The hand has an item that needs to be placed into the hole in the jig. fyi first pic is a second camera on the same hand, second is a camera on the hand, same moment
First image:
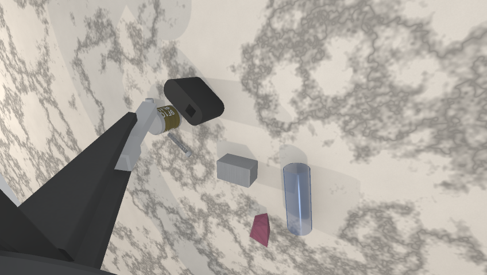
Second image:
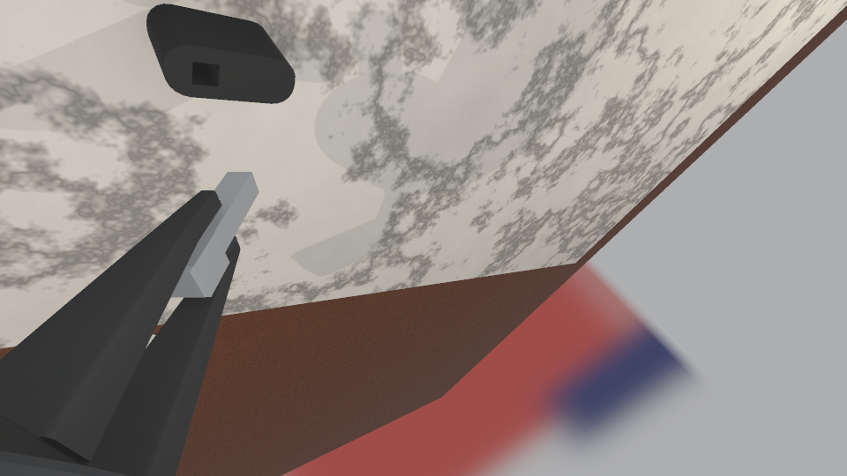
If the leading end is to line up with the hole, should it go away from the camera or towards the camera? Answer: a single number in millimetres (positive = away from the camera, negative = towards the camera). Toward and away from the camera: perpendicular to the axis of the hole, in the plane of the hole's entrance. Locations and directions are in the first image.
12
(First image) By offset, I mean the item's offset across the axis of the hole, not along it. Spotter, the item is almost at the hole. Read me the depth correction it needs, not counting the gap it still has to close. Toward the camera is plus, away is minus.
-12 mm
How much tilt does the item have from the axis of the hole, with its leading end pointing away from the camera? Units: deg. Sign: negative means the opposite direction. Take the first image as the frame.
20
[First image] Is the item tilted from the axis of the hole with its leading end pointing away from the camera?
yes
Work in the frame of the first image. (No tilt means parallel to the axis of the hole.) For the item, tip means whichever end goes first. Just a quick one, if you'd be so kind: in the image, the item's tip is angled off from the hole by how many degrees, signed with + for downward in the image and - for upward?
-28°
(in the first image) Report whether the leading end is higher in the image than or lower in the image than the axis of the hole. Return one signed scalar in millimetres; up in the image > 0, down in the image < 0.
10
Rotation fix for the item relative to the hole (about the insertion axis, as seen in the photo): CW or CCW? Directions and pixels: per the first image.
CW
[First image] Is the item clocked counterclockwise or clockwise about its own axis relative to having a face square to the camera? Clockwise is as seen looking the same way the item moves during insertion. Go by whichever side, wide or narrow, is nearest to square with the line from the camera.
counterclockwise
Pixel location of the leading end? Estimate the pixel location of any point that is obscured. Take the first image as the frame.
(150, 107)
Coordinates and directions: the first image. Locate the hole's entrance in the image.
(190, 110)
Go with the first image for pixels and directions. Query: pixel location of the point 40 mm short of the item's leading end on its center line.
(124, 149)
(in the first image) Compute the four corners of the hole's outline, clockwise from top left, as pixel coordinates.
(189, 103), (195, 111), (191, 117), (184, 110)
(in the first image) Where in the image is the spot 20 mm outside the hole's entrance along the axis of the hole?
(173, 115)
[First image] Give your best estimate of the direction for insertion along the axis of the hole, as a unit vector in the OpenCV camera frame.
[0.46, -0.31, 0.83]
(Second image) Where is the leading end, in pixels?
(243, 182)
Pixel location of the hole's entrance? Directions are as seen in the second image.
(206, 75)
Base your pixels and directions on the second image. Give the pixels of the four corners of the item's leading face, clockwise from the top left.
(227, 171), (252, 171), (259, 192), (235, 192)
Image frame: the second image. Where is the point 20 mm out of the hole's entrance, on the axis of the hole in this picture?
(219, 102)
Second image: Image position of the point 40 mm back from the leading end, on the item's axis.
(194, 260)
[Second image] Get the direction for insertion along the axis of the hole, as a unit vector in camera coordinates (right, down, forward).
[-0.52, -0.71, 0.48]
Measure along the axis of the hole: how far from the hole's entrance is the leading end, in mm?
48 mm
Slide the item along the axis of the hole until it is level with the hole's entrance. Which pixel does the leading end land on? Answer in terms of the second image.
(210, 110)
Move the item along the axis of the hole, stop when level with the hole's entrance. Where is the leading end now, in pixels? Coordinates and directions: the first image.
(196, 97)
